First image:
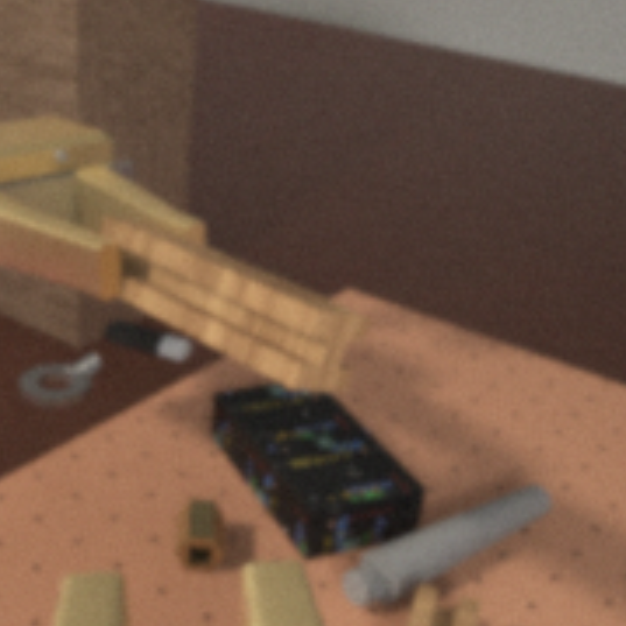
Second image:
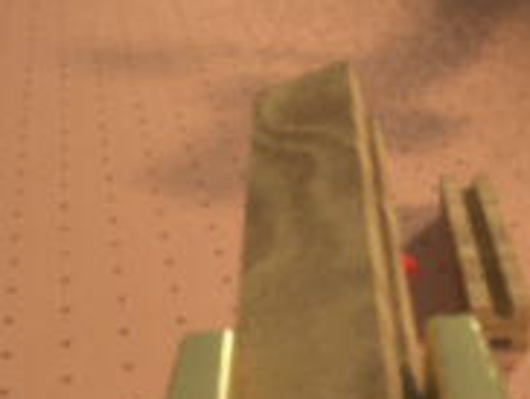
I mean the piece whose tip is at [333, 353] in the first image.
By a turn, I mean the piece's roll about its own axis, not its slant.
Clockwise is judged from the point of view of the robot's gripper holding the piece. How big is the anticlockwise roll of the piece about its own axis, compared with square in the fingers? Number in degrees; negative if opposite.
19
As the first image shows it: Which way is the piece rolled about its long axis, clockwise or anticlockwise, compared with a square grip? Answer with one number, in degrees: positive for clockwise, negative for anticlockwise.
19
